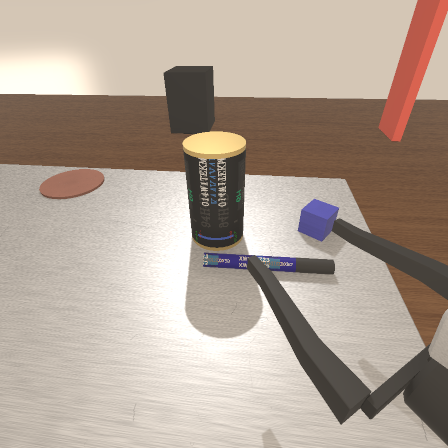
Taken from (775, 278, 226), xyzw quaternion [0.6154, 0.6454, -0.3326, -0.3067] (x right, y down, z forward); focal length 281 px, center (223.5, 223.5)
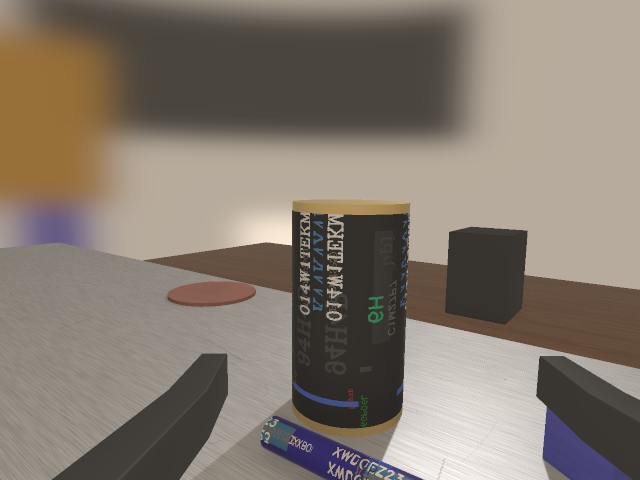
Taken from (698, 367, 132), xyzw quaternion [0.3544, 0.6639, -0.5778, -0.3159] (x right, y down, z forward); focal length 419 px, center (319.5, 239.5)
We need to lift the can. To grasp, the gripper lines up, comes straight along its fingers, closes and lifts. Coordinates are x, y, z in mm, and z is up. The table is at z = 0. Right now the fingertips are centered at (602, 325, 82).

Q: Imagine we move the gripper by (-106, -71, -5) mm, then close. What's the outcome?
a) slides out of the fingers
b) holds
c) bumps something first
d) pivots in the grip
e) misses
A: b
